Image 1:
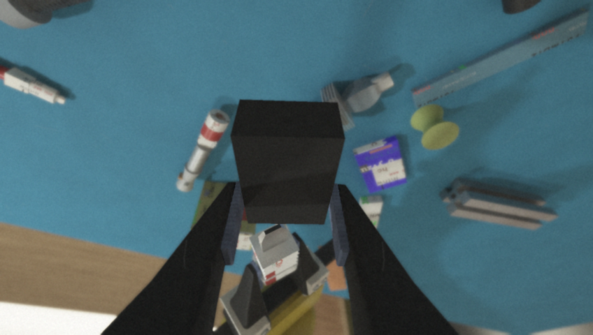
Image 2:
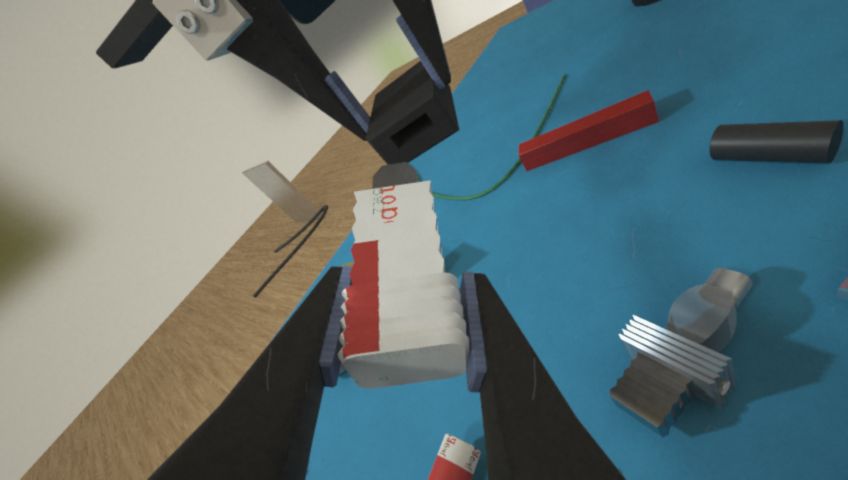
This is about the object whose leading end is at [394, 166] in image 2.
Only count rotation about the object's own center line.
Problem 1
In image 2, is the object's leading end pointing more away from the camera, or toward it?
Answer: away
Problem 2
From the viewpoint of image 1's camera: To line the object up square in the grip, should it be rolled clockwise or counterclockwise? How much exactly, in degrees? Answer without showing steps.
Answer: 10 degrees counterclockwise
